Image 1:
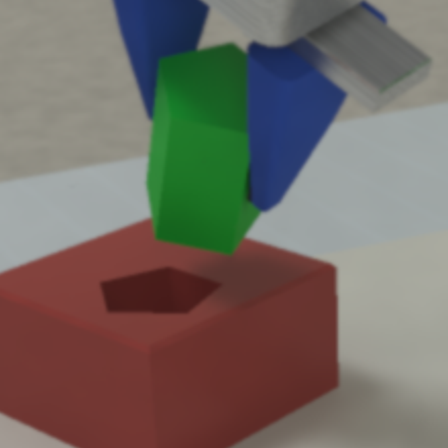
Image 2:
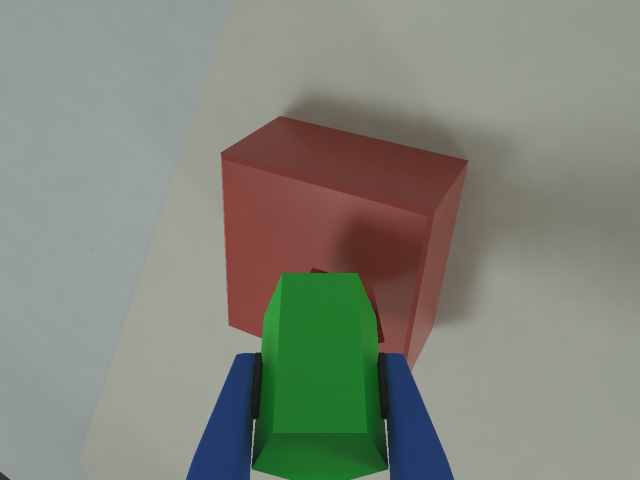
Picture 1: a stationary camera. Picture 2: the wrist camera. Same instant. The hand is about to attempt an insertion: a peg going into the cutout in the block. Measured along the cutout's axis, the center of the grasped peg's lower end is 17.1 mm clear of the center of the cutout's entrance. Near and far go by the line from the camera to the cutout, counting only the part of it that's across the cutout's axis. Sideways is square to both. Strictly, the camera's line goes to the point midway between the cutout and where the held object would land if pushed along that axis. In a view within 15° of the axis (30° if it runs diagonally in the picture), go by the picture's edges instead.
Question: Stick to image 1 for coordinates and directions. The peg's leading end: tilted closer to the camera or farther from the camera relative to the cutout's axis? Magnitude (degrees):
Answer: Farther, 29 deg
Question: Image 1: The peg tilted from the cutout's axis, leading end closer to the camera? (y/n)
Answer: No
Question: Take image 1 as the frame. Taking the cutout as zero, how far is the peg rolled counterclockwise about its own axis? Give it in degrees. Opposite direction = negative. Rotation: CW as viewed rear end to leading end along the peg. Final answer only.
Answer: 0
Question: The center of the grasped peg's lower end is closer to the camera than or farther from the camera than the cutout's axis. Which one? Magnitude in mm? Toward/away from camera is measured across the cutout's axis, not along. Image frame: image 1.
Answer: Farther, 10 mm
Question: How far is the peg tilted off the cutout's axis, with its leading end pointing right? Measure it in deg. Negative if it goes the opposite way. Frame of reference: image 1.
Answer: -8
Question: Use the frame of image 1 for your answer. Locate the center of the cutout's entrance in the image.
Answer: (157, 291)
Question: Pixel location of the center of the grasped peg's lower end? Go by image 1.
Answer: (202, 209)
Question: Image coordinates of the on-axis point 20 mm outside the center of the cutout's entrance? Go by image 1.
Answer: (152, 214)
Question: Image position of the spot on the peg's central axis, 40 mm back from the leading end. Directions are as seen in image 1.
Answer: (220, 92)
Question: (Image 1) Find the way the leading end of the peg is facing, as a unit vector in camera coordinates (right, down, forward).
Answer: [-0.21, 0.60, 0.77]
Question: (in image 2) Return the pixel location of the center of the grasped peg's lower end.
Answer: (320, 304)
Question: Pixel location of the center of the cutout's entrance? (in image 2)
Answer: (338, 312)
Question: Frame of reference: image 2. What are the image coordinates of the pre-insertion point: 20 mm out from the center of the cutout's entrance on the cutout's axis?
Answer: (308, 353)
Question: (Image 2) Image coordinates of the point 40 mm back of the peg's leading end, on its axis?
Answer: (320, 452)
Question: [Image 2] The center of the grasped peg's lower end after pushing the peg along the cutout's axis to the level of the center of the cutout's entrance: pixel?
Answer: (346, 271)
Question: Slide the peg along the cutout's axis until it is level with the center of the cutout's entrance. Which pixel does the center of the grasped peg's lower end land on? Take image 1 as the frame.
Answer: (206, 273)
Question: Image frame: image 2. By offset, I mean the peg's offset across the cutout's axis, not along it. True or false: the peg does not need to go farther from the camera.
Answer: False
